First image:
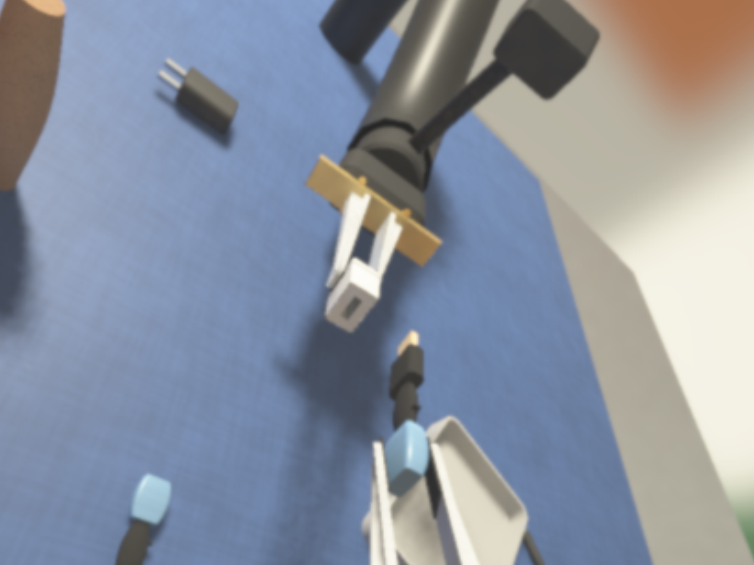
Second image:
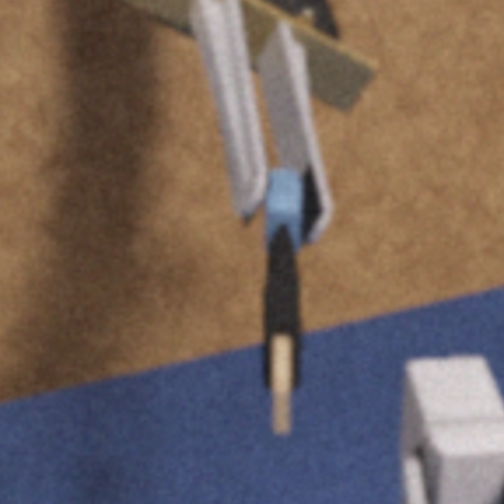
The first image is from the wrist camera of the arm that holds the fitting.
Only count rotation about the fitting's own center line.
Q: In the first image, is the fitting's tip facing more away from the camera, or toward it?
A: Away
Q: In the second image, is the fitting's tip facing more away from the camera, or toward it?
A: Toward
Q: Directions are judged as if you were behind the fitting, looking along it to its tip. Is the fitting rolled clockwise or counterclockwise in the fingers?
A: Clockwise
